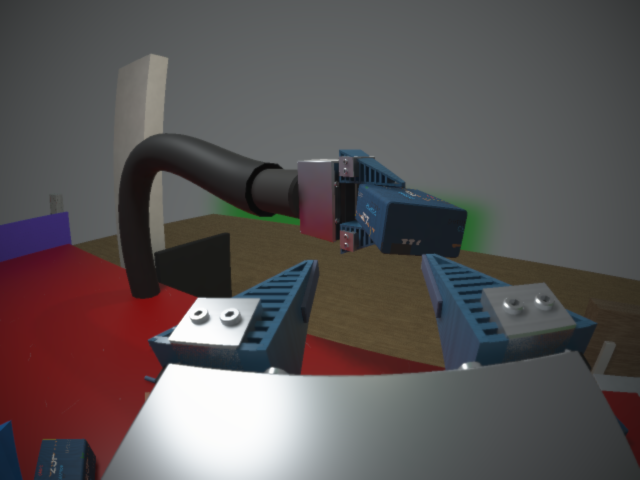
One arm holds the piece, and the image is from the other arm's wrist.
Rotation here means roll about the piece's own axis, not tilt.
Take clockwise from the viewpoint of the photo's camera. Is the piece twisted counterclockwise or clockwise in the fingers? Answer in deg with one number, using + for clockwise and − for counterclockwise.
+6.6
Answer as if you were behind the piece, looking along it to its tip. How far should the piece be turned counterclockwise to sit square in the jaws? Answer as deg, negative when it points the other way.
-6.6
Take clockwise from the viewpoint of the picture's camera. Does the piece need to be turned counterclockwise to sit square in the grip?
yes
